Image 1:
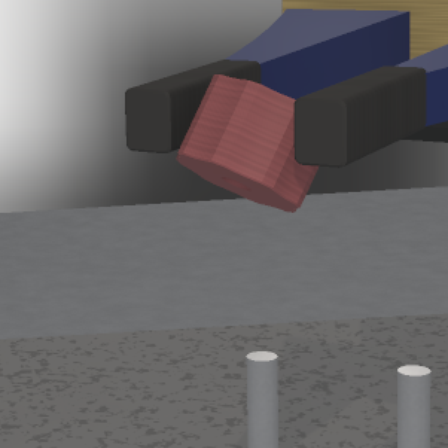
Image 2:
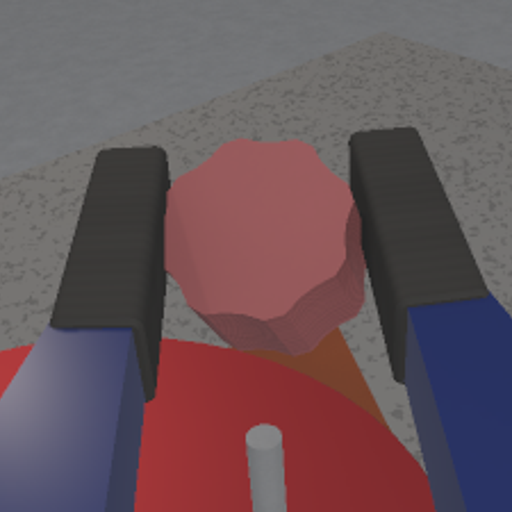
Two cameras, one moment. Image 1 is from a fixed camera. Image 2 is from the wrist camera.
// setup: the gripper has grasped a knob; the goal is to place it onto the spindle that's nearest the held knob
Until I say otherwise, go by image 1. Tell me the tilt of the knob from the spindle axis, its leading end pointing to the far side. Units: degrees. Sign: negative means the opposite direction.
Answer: -22.8
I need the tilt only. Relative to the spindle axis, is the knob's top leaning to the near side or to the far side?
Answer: far side
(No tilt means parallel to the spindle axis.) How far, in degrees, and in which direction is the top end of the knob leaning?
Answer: 25.0° to the right
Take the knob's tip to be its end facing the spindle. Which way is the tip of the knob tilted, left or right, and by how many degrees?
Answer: Left, 25.0 degrees
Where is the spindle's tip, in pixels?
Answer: (261, 356)
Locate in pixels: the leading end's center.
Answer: (236, 183)
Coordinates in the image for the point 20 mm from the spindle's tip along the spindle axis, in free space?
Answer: (260, 252)
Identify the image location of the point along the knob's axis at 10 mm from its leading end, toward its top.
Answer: (259, 134)
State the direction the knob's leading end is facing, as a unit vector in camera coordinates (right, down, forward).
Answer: [-0.43, 0.90, -0.06]
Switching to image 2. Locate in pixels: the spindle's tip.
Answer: (263, 436)
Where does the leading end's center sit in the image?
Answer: (282, 271)
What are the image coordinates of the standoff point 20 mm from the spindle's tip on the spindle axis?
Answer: (256, 345)
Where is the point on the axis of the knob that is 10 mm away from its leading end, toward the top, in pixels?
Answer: (264, 243)
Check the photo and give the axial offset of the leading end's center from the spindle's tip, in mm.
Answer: 33
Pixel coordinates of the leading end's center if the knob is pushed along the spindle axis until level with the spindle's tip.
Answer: (291, 432)
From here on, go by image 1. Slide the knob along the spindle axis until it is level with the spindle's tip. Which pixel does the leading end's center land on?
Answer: (239, 353)
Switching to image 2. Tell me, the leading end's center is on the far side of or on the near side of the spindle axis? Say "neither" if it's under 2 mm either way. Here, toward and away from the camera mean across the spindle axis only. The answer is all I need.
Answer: neither
